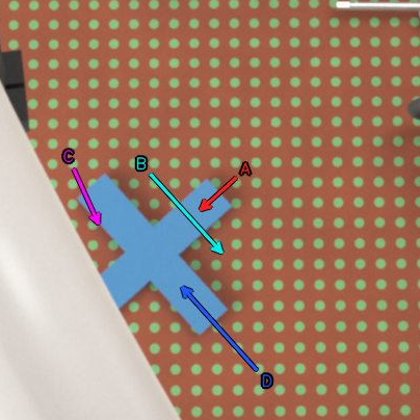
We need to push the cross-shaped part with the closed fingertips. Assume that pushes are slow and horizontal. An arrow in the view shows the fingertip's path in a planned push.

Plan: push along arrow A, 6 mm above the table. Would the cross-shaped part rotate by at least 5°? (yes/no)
no
